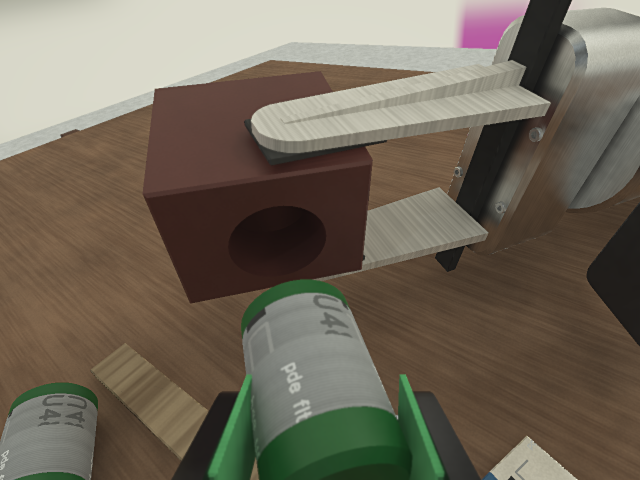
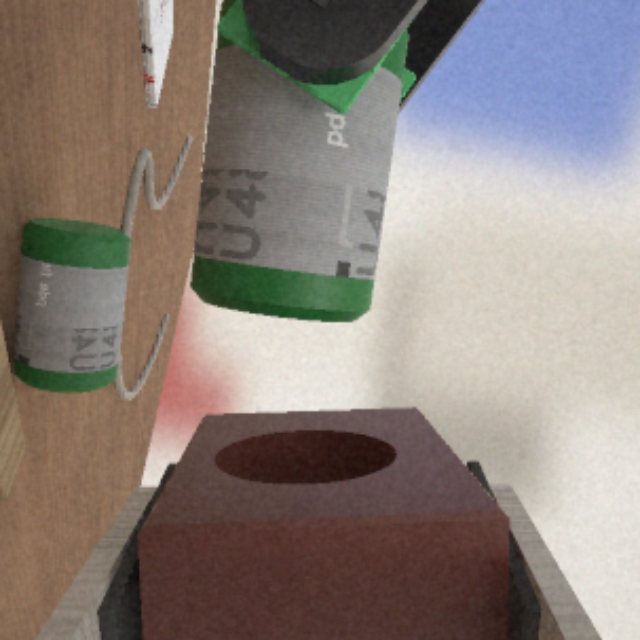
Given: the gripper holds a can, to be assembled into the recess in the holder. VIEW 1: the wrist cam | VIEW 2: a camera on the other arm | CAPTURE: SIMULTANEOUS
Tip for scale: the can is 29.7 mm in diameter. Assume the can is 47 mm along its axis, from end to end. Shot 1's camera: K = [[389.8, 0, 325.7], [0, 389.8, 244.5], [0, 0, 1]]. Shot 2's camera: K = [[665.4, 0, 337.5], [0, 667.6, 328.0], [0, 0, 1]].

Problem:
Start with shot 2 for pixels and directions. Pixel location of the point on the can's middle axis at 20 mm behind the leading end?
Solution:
[295, 186]

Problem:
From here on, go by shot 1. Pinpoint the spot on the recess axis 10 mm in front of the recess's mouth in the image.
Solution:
[284, 267]

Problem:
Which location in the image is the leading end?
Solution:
[294, 315]

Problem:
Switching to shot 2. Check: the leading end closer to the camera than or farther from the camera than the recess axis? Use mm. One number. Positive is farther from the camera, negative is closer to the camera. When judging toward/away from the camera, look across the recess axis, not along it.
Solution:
-0.1

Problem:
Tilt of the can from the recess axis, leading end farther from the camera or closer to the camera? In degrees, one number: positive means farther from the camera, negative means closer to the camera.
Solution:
1

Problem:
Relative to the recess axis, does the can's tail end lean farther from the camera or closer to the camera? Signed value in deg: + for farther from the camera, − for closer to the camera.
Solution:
-1

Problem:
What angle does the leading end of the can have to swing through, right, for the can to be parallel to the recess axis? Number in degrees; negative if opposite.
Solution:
9

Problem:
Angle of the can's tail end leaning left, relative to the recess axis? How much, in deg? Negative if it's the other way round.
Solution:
-9

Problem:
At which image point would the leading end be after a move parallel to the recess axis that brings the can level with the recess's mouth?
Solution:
[284, 454]

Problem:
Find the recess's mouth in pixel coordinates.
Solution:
[305, 453]

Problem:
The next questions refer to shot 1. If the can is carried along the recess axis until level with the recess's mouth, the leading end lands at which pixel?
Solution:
[279, 252]

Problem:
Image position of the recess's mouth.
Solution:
[278, 244]

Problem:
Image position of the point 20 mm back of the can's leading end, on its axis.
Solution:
[311, 376]

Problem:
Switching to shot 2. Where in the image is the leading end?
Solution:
[280, 309]

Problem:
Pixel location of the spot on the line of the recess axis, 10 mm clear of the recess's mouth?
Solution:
[304, 395]
